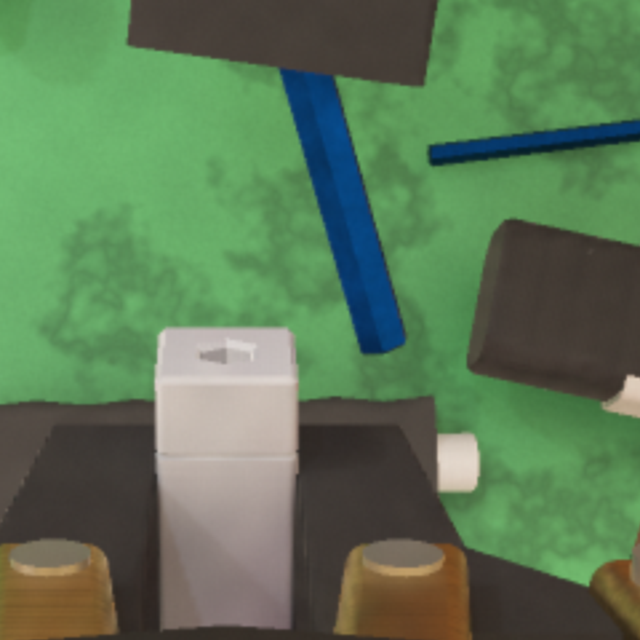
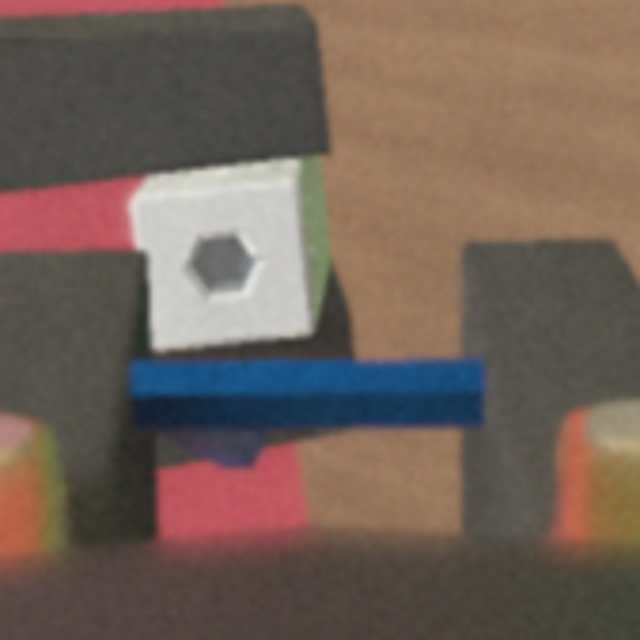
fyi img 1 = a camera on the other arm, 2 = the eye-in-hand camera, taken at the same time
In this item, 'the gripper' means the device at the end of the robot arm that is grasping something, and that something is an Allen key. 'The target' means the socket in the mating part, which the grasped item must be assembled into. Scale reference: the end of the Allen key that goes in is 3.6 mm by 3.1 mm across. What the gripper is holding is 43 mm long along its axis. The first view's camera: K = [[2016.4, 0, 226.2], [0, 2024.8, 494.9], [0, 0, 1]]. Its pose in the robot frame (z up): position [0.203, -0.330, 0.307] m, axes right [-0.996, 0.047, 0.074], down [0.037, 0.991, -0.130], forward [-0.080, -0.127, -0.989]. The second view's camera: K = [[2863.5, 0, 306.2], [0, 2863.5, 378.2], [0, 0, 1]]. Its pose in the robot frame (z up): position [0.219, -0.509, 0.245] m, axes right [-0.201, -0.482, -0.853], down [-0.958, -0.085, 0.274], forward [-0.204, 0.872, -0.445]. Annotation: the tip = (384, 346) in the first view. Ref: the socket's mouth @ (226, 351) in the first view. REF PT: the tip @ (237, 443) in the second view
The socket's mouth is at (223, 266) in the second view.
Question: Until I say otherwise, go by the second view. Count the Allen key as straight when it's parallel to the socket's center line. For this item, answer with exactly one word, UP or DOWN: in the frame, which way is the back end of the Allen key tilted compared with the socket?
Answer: UP

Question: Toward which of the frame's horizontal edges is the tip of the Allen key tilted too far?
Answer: Toward the bottom edge

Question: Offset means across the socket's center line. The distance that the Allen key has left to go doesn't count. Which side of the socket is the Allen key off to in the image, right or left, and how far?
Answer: Right, 0.8 mm

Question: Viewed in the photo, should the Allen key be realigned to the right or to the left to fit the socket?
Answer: Left

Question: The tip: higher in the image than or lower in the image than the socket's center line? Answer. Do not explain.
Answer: lower

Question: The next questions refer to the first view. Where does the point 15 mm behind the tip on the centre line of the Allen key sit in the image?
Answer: (325, 136)

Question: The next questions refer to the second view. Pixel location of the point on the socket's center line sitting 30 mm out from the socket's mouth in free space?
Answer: (177, 375)

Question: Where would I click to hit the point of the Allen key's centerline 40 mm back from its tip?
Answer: (173, 398)

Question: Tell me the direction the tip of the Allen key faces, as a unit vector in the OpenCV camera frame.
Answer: [0.05, 0.07, 1.00]

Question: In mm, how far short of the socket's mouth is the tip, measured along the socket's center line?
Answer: 0.5 mm

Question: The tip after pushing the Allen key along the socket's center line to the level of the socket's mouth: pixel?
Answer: (238, 441)

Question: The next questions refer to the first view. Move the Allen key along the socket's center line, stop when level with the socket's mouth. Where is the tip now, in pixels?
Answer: (384, 353)

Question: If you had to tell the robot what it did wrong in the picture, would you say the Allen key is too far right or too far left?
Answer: I'd say it's too far right.

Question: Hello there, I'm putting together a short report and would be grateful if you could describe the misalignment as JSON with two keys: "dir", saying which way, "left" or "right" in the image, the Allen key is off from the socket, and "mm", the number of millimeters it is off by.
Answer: {"dir": "right", "mm": 10.8}
